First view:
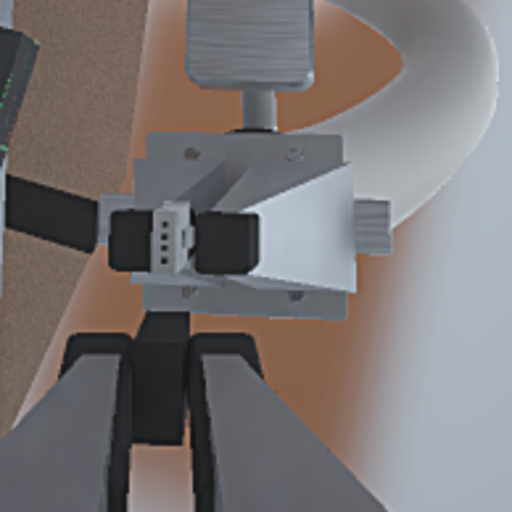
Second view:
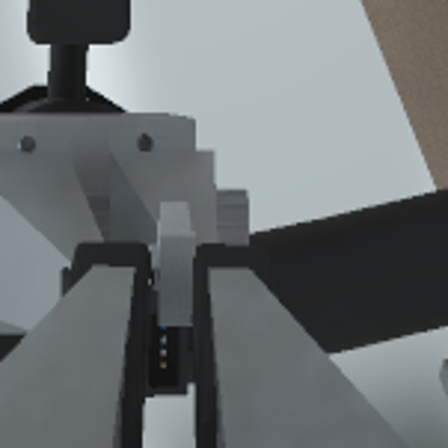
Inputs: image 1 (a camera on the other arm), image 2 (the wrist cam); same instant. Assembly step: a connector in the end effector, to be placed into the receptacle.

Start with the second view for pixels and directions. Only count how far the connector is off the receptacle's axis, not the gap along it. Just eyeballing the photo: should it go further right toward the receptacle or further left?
It should go further left.

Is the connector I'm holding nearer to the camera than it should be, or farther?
It's nearer than it should be.

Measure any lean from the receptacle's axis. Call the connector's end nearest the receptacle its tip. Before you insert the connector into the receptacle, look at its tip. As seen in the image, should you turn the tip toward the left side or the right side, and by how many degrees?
The left side, 4 degrees

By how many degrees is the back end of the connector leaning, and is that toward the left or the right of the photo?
4°, toward the left.

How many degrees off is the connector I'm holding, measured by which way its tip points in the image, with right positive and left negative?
4°
